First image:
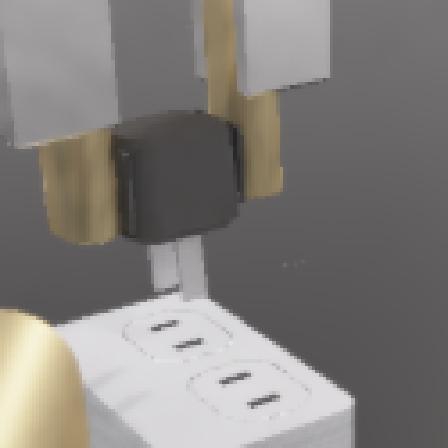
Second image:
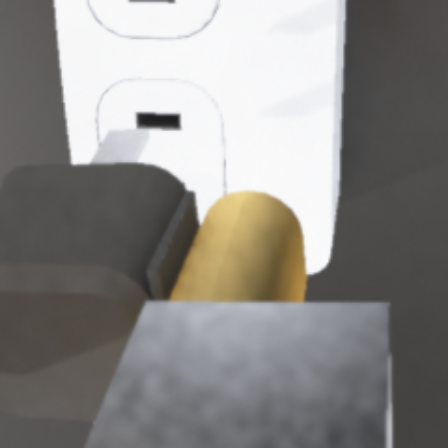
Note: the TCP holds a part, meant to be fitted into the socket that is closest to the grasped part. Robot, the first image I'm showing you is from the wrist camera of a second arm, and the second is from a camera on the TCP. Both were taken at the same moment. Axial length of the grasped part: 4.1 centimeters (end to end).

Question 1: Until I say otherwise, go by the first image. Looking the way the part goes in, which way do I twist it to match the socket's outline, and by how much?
Clockwise, 4°

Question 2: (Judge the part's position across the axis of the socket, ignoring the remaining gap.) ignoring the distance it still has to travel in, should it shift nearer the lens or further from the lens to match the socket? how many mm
further from the lens, 4 mm

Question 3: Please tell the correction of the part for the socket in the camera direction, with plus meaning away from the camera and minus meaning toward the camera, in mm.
+4 mm

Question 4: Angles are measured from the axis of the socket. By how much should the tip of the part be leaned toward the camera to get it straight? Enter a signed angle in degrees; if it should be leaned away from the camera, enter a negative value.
-5°

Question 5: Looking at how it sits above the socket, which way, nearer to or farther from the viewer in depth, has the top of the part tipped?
Away from the viewer

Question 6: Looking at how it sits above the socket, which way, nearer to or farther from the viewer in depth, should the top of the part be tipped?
Toward the viewer

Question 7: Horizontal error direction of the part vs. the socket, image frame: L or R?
R

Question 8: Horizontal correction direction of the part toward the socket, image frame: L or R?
L

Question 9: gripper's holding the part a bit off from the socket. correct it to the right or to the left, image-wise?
to the left

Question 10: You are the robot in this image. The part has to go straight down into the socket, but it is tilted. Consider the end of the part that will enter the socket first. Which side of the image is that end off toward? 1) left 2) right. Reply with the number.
2
